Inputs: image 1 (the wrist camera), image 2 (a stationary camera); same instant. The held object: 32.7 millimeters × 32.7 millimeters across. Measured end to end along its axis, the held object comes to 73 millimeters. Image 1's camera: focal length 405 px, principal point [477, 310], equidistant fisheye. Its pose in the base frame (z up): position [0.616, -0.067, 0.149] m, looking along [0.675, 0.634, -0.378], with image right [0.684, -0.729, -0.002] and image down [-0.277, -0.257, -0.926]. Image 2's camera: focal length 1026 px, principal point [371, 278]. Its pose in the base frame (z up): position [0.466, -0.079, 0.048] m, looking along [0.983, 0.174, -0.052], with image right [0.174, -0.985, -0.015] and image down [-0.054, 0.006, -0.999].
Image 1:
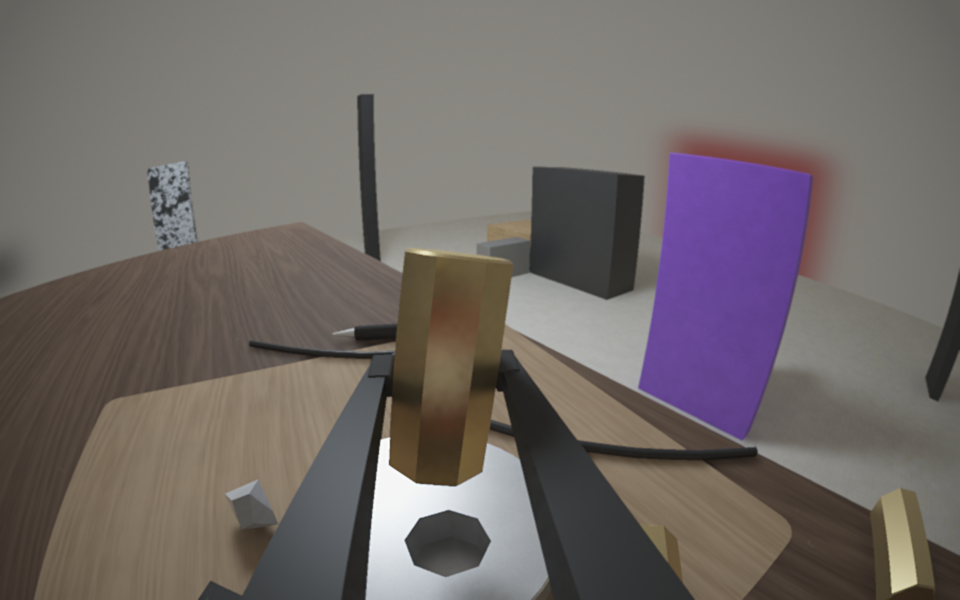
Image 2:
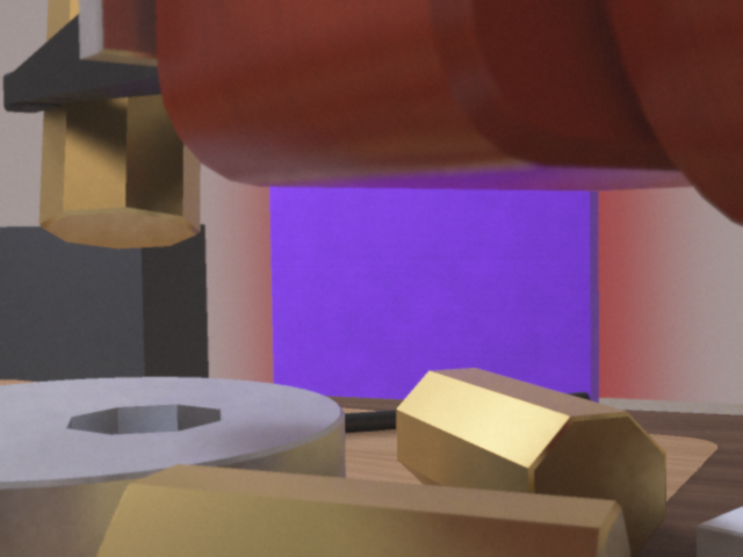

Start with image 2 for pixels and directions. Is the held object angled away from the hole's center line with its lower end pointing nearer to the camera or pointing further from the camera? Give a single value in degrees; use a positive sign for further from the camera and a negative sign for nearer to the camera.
-14

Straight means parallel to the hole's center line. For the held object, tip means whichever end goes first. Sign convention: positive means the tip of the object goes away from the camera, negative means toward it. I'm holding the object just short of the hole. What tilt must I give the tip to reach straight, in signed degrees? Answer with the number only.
14

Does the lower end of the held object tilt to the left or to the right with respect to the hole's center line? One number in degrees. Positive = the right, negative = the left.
-3

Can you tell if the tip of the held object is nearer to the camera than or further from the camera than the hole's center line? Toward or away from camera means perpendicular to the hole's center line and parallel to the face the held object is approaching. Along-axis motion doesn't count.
further

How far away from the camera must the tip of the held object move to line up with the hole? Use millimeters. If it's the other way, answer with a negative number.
-4.6
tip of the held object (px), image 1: [435, 461]
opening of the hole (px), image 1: [447, 541]
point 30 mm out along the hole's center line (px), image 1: [443, 495]
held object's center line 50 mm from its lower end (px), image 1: [449, 326]
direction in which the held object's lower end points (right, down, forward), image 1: [-0.13, 0.98, 0.16]
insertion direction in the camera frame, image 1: [0.00, 0.93, 0.38]
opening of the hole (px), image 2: [146, 418]
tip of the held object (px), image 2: [121, 231]
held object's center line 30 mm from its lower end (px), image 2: [124, 106]
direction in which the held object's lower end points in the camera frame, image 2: [0.03, 0.98, -0.20]
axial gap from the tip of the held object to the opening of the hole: 41.9 mm
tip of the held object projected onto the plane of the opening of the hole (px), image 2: [126, 415]
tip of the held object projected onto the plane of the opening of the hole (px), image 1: [441, 530]

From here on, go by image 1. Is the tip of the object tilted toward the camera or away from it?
toward

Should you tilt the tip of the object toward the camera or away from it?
away
